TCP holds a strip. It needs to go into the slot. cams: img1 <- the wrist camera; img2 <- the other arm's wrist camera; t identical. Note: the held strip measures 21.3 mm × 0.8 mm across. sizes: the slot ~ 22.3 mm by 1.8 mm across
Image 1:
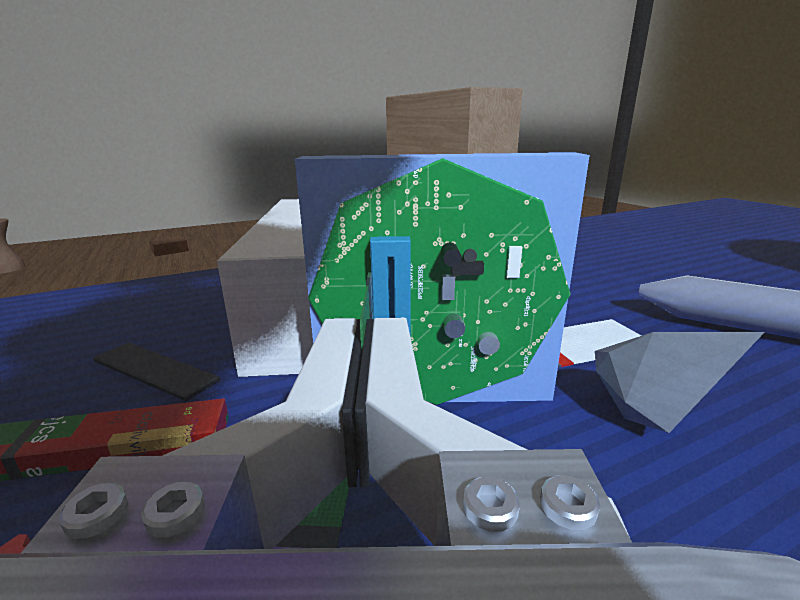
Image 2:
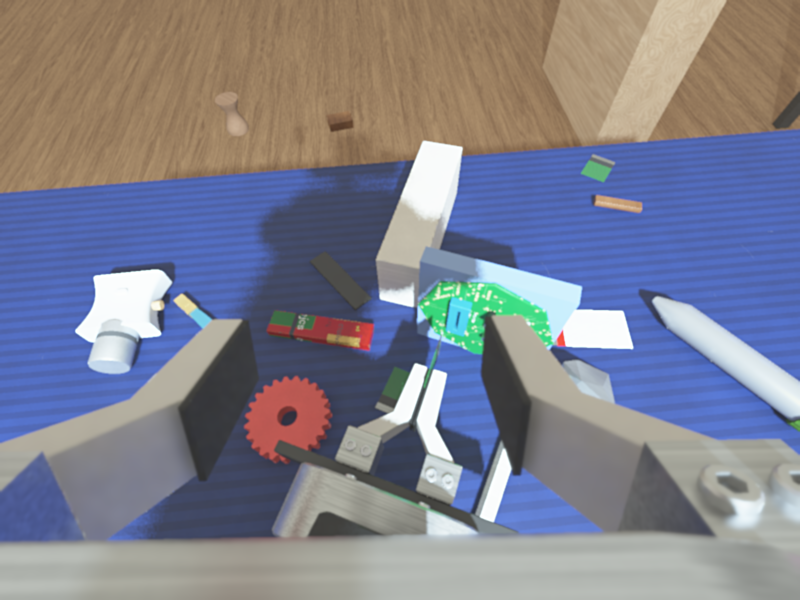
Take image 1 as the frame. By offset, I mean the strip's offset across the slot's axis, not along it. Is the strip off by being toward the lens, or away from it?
Toward the lens, 1.6 mm.

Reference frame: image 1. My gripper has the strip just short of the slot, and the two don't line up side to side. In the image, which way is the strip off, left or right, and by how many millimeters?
Left, 5.2 mm

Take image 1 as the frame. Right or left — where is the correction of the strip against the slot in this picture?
Right
